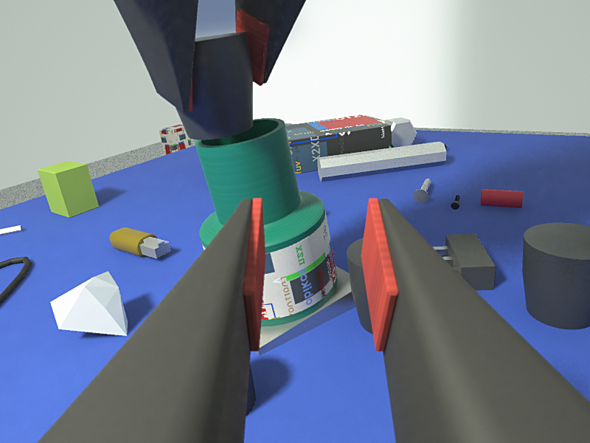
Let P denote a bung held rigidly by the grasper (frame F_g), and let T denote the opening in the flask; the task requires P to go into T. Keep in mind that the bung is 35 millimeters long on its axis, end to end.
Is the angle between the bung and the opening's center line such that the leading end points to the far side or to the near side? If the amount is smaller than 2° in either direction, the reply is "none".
none
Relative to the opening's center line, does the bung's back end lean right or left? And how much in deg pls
4° right
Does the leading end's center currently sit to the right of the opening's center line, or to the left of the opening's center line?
left
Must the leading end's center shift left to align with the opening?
no
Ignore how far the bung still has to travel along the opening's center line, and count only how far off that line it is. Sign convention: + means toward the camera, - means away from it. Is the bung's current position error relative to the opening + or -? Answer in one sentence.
The error is +.
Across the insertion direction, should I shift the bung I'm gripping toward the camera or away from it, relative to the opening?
I should shift it away from the camera.
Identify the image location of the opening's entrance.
(239, 131)
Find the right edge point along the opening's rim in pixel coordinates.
(278, 122)
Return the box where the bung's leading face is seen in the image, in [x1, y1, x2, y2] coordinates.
[187, 121, 252, 139]
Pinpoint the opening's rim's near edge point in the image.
(243, 141)
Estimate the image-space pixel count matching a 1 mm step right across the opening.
2.4
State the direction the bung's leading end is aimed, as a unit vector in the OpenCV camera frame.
[0.13, 0.89, 0.43]
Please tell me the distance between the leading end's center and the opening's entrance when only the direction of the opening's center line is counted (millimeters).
3.8
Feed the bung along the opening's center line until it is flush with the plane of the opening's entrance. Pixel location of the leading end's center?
(222, 139)
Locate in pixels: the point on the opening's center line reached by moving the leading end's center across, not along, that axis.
(237, 123)
